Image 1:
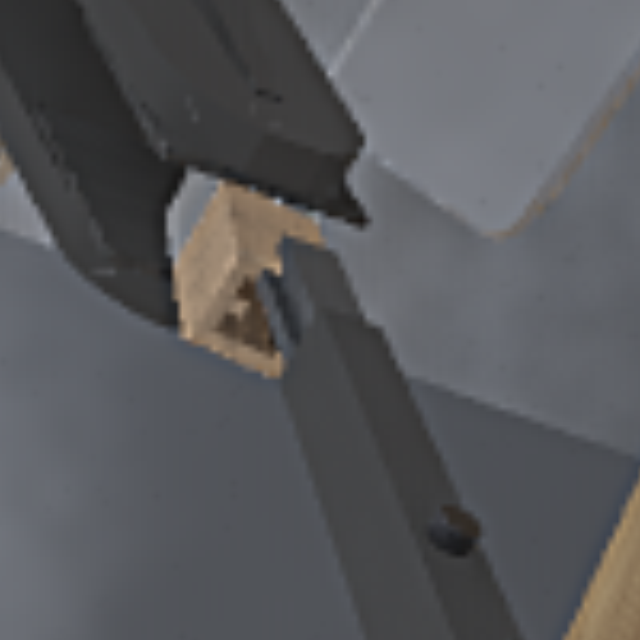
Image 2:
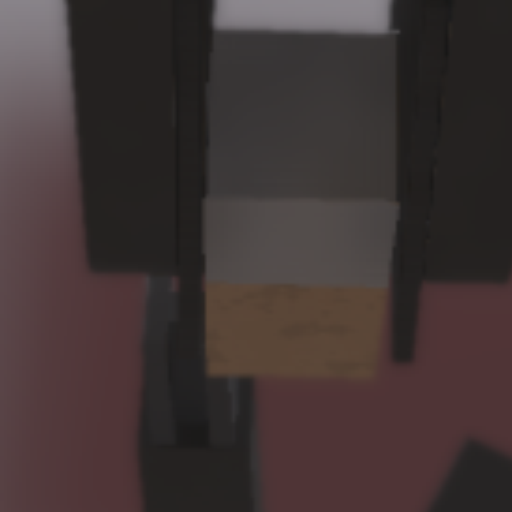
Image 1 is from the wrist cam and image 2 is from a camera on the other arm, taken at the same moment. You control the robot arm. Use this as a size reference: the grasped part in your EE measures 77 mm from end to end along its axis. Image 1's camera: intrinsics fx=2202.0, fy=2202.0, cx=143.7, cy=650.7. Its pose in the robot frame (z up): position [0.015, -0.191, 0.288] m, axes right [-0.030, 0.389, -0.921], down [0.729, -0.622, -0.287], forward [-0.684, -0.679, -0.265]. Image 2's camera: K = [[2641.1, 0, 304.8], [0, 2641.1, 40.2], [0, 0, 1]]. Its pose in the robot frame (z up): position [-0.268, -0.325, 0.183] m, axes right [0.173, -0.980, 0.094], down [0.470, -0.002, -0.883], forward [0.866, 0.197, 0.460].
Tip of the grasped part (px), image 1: (295, 266)
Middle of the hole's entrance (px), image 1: (260, 317)
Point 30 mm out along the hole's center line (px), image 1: (301, 513)
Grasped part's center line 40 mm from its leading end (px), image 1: (418, 579)
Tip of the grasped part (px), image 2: (187, 306)
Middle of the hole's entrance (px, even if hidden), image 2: (292, 301)
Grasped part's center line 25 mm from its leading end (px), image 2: (203, 498)
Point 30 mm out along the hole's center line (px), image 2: (282, 473)
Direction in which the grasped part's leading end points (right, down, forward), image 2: [-0.01, -0.58, -0.81]
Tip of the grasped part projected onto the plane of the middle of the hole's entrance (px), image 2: (186, 294)
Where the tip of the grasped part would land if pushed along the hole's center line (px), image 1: (292, 256)
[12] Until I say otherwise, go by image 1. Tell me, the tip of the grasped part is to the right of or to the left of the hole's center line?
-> Right
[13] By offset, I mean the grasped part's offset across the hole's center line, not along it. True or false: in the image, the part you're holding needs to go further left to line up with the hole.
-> True
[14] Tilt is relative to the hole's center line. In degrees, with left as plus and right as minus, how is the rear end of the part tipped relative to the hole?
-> -4°
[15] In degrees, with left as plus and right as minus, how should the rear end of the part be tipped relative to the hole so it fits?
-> +4°
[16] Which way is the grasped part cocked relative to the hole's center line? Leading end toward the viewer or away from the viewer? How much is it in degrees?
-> Toward, 6 degrees
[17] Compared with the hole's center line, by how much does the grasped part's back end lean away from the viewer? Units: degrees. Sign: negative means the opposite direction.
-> 6
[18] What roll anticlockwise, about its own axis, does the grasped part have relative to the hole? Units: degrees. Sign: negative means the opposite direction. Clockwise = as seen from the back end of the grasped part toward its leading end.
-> 2
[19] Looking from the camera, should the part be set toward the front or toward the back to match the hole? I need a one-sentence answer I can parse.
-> It should be set toward the back.
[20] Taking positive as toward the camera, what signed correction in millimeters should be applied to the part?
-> -4.7 mm
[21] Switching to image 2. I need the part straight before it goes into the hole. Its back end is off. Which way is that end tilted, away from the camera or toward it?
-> Toward the camera.
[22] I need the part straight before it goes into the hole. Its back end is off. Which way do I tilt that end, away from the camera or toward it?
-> Away from the camera.
